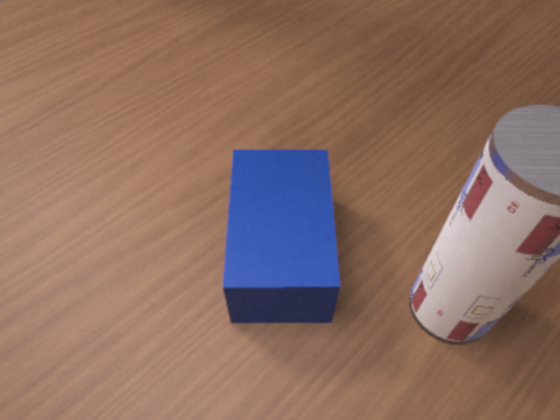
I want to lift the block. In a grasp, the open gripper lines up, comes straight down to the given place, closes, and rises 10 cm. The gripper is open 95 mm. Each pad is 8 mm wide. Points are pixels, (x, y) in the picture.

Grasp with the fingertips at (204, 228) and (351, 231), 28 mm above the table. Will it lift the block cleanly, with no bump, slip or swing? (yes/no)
yes
